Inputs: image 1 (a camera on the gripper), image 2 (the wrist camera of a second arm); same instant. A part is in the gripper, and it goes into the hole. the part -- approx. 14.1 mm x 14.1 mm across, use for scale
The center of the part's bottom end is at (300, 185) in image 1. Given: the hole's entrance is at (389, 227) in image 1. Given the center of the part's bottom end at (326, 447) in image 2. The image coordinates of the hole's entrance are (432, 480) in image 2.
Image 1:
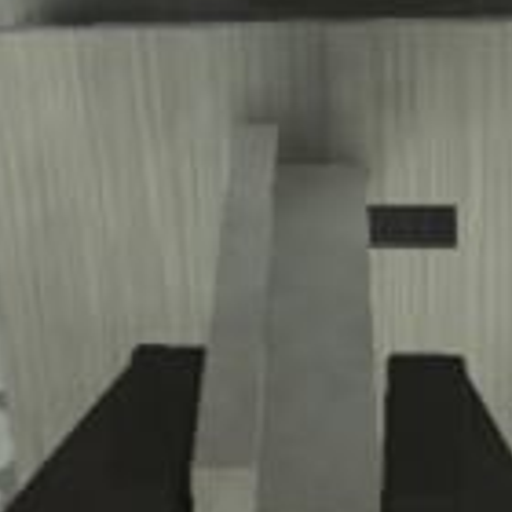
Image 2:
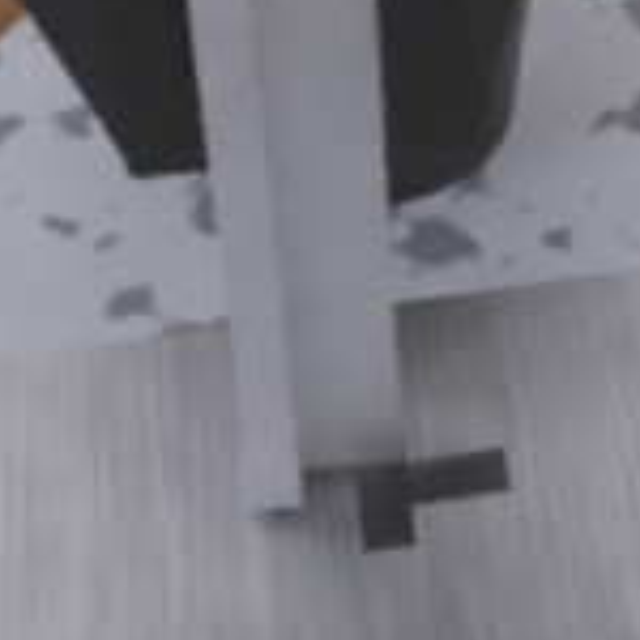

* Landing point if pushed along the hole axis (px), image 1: (300, 183)
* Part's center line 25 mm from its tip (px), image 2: (310, 263)

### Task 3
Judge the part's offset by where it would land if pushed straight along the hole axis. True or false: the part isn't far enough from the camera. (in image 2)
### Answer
False

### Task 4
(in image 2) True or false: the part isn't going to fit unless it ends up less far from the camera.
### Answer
True
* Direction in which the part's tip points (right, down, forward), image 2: [-0.06, 0.72, 0.69]
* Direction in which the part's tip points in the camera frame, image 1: [-0.02, -0.45, 0.89]

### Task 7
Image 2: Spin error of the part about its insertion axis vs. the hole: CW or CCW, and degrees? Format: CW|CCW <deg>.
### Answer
CW 3

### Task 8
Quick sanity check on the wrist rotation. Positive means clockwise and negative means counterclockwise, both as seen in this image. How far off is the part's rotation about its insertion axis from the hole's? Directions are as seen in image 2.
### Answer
3°

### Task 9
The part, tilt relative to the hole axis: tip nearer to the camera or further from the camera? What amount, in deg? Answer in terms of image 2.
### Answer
1 degree nearer
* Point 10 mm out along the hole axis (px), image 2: (424, 413)
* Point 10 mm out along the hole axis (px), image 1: (387, 271)
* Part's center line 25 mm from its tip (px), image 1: (296, 295)
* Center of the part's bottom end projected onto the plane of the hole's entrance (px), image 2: (327, 451)
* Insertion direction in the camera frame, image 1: [0.03, -0.48, 0.88]
